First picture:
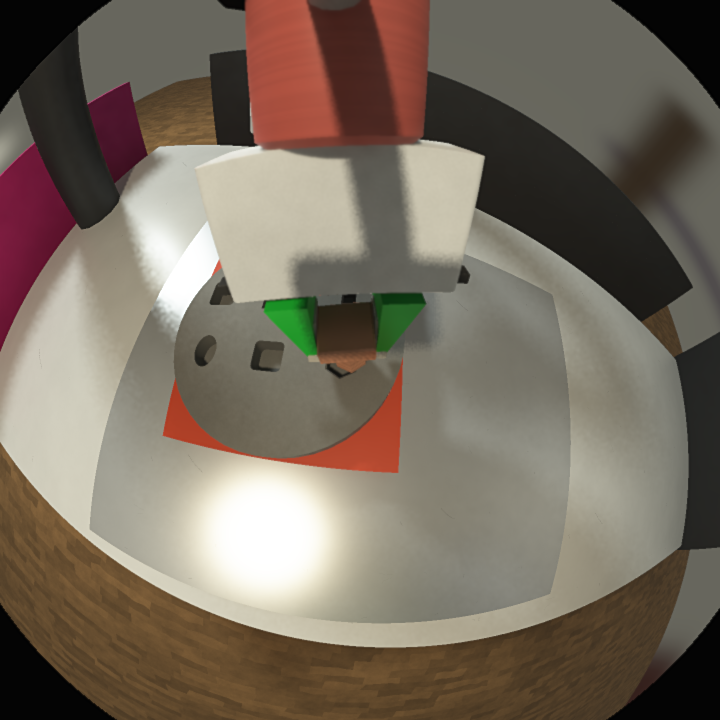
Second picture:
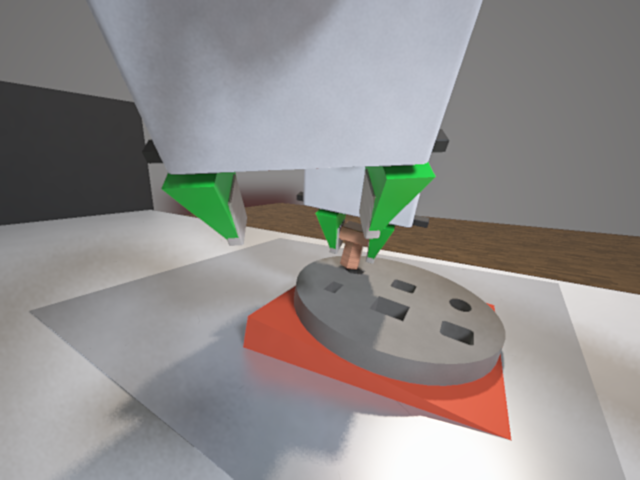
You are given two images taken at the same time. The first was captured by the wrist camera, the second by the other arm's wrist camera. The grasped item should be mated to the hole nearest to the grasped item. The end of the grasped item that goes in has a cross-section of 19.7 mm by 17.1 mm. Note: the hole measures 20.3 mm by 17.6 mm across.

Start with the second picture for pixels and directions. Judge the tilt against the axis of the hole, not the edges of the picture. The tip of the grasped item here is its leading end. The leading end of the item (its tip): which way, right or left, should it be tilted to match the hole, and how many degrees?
Right, 3°

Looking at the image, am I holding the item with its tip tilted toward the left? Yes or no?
Yes

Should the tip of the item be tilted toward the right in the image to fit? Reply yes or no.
yes

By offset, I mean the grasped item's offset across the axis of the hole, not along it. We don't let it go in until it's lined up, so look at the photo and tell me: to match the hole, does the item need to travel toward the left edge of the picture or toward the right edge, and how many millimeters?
Toward the right edge, 6.1 mm

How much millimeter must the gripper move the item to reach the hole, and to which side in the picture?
6.1 mm to the right

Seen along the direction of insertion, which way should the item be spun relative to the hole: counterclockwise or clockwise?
It should be spun clockwise.
